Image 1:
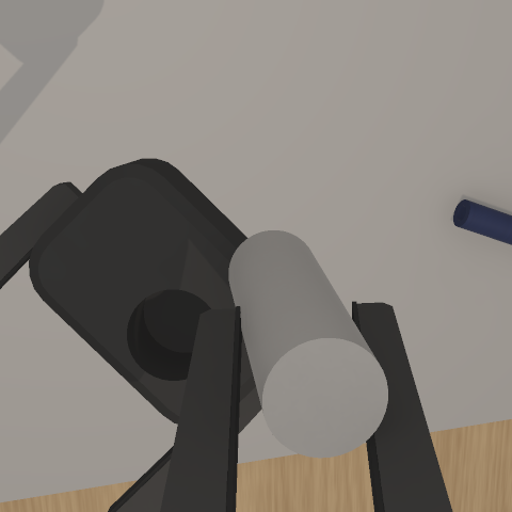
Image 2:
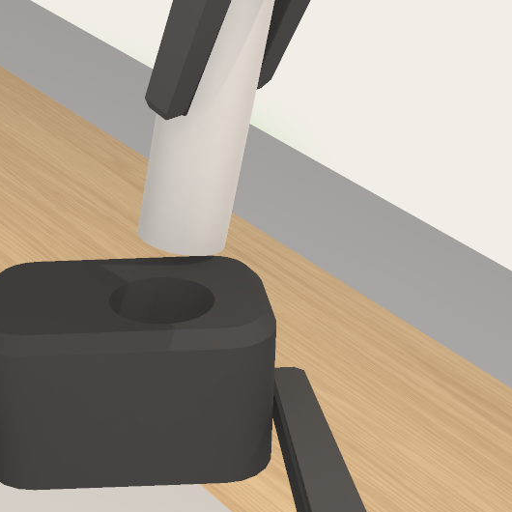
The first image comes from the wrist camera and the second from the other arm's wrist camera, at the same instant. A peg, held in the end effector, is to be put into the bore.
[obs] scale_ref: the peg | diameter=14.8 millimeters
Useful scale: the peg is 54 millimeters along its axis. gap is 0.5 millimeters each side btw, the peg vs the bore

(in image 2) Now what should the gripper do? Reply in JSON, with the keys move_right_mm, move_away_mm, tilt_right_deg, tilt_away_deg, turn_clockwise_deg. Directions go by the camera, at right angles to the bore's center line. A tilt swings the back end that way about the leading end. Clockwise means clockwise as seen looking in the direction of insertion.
{"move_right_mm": -3.2, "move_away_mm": -19.9, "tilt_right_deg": -10, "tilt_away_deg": -1, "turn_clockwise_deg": 0}
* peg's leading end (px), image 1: (272, 273)
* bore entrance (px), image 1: (173, 335)
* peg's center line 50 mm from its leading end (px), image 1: (320, 387)
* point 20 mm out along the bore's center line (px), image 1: (158, 364)
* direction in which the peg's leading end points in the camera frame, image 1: [-0.13, -0.21, 0.97]
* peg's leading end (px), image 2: (181, 238)
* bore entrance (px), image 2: (161, 299)
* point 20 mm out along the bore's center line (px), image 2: (159, 171)
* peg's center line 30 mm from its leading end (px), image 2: (213, 59)
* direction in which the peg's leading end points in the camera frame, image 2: [-0.14, 0.90, 0.40]
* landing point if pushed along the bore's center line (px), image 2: (181, 247)
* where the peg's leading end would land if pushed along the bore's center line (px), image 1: (272, 271)
